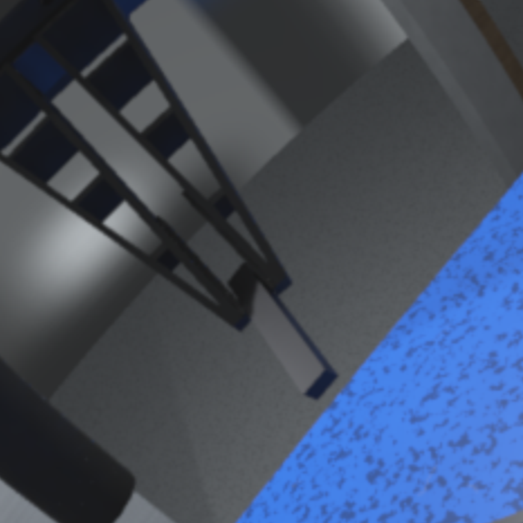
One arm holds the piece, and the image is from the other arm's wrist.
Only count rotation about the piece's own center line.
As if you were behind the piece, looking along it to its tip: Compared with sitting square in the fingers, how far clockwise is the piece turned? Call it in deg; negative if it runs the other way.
13

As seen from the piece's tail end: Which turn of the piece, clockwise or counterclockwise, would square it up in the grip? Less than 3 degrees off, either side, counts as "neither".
counterclockwise
